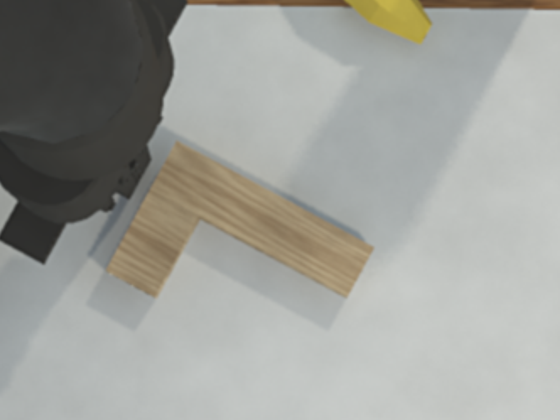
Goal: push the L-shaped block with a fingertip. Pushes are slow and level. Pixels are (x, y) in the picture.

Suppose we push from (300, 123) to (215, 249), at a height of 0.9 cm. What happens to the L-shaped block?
It slides along with almost no turn.
